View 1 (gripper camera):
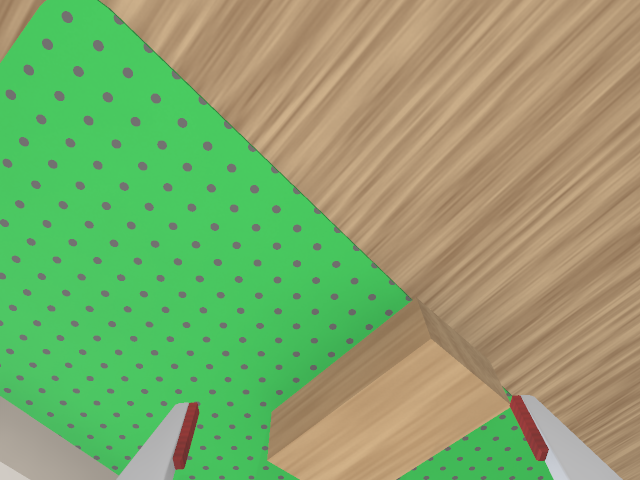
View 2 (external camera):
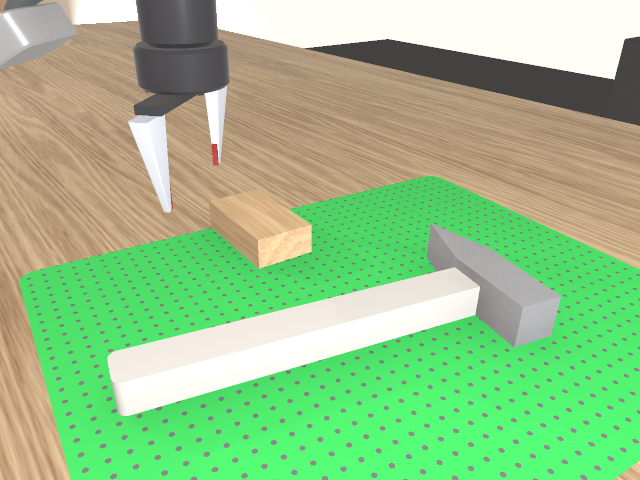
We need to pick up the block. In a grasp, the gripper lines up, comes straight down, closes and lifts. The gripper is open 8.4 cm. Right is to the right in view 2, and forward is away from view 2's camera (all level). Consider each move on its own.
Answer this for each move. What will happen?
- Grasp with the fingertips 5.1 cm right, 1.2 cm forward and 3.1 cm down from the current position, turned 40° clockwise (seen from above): It's held firmly, and lifts cleanly.
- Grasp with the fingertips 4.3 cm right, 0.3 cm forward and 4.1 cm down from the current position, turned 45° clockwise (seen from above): It's held firmly, and lifts cleanly.
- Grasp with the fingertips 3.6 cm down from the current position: A finger catches its edge, and pushes it aside.
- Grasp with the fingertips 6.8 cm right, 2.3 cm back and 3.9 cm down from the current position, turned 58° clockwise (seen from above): It slips out as the fingers close.
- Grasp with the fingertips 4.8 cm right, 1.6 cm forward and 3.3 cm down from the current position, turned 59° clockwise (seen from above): It's held firmly, and lifts cleanly.
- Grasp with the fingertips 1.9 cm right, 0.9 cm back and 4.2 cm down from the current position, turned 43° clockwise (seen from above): A finger hits the block on the way in.
